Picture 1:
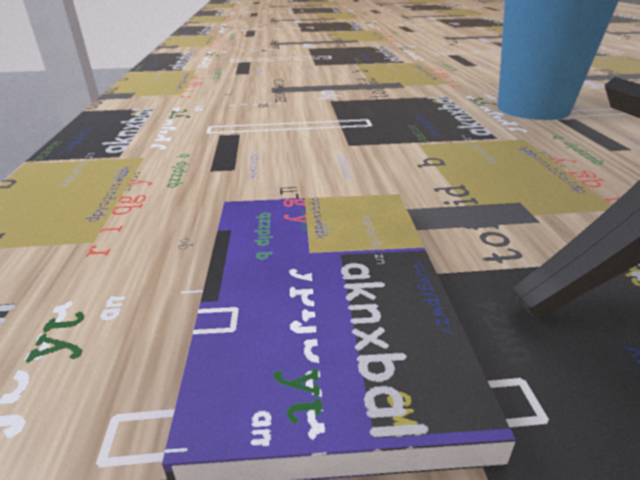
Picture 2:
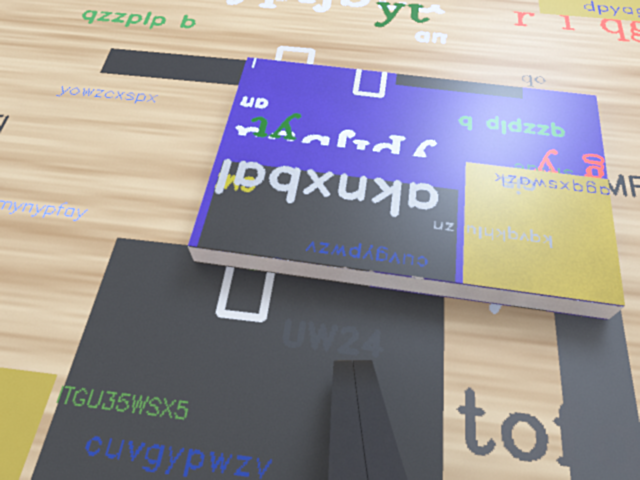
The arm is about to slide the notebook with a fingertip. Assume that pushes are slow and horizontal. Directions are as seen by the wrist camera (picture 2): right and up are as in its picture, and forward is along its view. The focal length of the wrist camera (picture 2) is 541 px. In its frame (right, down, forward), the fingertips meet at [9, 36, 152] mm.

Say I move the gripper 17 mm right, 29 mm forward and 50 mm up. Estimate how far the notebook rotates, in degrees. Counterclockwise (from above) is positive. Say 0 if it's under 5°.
0

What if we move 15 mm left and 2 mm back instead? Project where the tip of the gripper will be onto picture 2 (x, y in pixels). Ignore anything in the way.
[298, 370]
